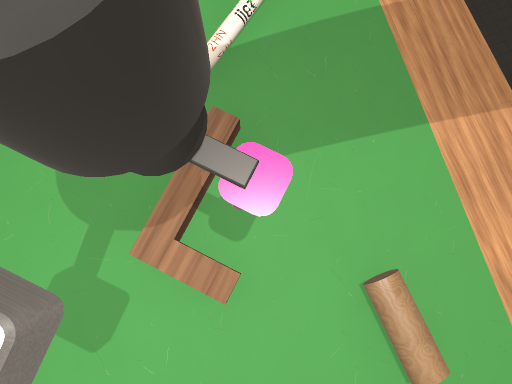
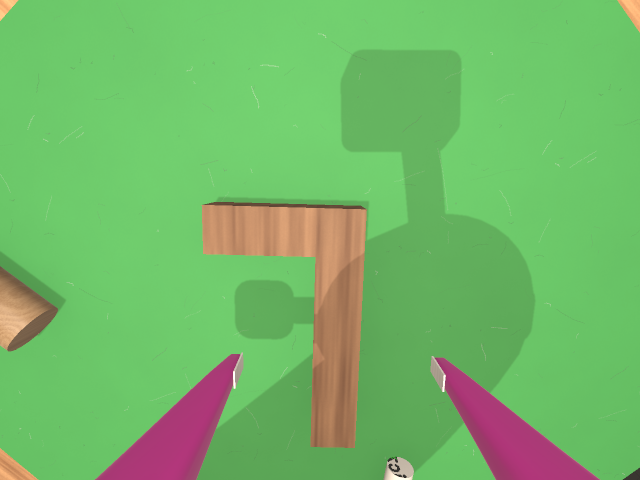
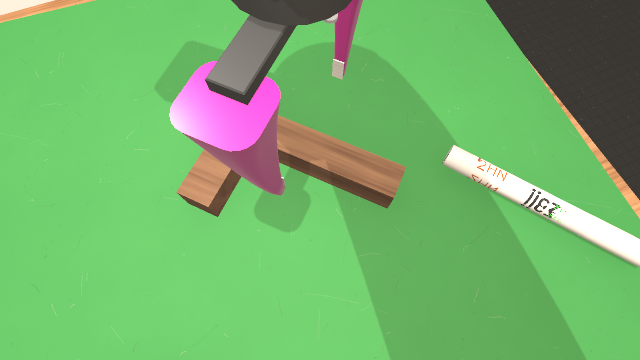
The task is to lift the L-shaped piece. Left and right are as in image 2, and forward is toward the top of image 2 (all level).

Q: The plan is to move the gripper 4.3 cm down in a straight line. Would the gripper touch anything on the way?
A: No
